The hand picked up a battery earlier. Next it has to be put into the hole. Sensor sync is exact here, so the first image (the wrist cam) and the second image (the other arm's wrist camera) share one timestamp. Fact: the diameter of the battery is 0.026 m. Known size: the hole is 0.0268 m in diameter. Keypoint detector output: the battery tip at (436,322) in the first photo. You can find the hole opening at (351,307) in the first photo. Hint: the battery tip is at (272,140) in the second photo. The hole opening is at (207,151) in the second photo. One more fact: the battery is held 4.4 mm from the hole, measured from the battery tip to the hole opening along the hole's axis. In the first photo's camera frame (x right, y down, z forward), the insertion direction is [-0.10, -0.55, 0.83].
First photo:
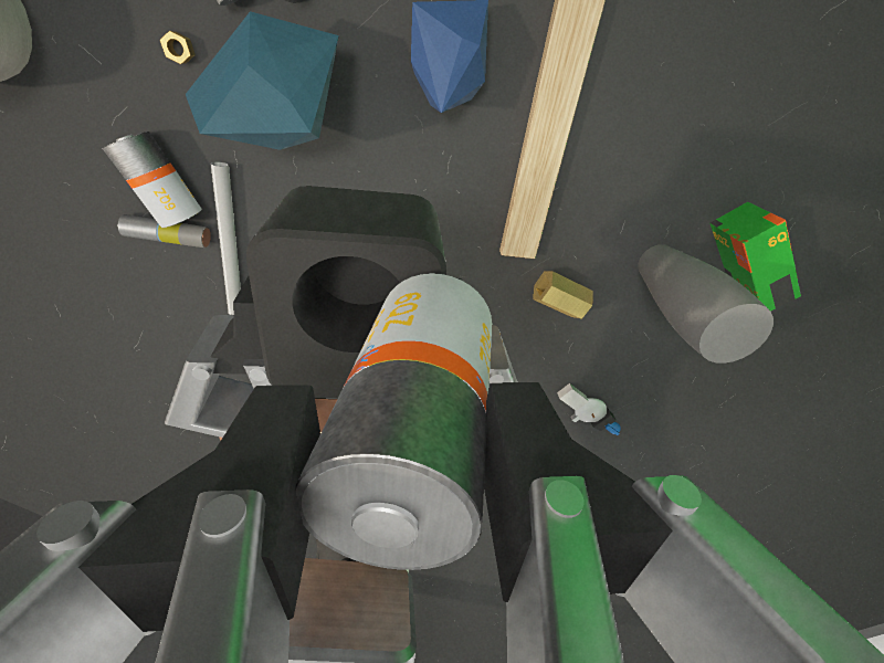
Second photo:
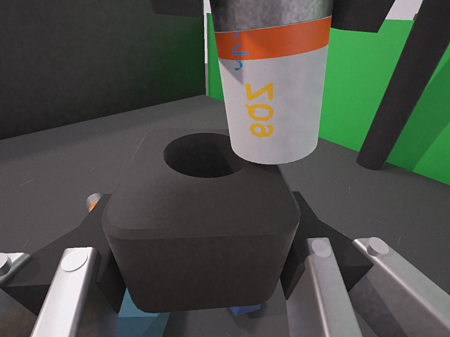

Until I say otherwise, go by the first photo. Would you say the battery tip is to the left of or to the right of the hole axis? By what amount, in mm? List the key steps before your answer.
Tip at (436,322), hole at (351,307)
Gap along the axis ≈ 4.4 mm
Pushed straight in, it lands at (435,312)
Its miss has a component of 84.4 px right
Scale that way ≈ 4.2 px/mm
Offset = 84.4 / 4.2 = 20.1 mm
=> right, 20.1 mm

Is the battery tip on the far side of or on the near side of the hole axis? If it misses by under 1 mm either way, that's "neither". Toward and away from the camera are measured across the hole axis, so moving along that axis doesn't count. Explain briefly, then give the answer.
The first photo: tip at (436,322), hole at (351,307)
The second photo: tip at (272,140), hole at (207,151)
Let g be the gap along the axis, d the offset away from the first photo's camera, and s the offset to the right in the first photo
s ≈ 20.1 mm
In the first photo it looks -0.5 mm out along the axis: 0.54 g + 0.83 d - 0.15 s = -0.5
In the second photo it looks 3.6 mm out along the axis: 0.86 g - 0.51 d = 3.6
Solving: g = 4.3 mm, d = 0.2 mm
=> neither
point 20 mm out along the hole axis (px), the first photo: (340,361)
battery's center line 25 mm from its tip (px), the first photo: (418,395)
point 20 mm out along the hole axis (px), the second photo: (208,86)
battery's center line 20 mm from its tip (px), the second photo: (271,73)
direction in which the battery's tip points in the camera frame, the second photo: [0.13, 0.81, 0.57]
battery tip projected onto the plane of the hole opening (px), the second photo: (270,152)
